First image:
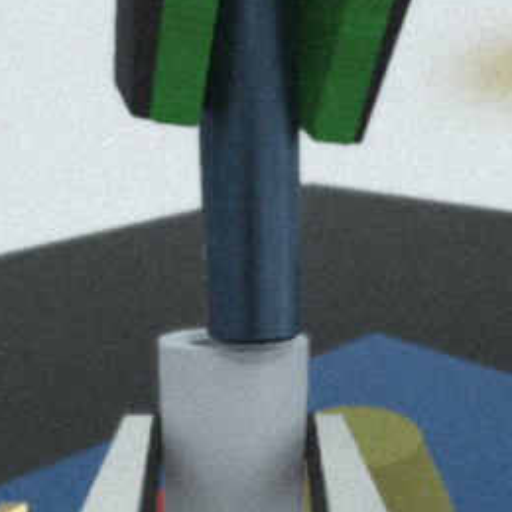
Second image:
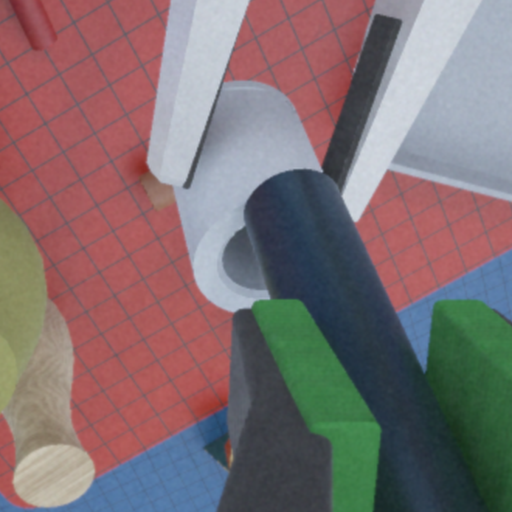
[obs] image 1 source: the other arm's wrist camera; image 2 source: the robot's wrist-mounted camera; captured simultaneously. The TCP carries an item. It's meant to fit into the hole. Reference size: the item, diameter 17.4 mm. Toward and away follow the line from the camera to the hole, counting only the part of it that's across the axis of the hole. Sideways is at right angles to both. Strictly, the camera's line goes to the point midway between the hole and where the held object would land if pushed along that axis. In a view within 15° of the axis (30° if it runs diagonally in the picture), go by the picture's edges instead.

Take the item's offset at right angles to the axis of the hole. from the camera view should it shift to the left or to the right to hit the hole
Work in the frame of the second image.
to the left
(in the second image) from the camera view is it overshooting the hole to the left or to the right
to the right
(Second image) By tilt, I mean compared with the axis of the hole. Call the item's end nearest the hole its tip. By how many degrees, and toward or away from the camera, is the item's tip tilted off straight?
2 degrees, toward the camera.
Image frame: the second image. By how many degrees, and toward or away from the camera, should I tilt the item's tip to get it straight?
2 degrees, away from the camera.
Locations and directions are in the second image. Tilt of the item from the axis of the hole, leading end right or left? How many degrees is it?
Left, 1°
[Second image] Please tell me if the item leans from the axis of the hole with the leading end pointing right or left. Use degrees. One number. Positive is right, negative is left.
-1
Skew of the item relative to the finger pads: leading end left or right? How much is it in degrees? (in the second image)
Left, 6°
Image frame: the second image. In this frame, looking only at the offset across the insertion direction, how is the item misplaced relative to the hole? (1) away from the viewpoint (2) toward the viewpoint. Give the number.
2
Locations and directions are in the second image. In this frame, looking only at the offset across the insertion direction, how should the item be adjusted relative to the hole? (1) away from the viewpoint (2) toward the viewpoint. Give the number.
1
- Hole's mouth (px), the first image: [233, 338]
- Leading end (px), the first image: [254, 337]
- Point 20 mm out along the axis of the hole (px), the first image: [233, 236]
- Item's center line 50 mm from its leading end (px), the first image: [246, 35]
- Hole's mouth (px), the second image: [271, 258]
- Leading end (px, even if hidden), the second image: [290, 204]
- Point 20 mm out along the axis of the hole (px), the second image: [296, 332]
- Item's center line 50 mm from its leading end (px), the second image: [379, 425]
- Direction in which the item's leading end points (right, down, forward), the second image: [-0.10, -0.67, 0.73]
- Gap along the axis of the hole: 2.5 mm
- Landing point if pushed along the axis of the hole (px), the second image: [286, 195]
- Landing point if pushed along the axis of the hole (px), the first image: [254, 351]
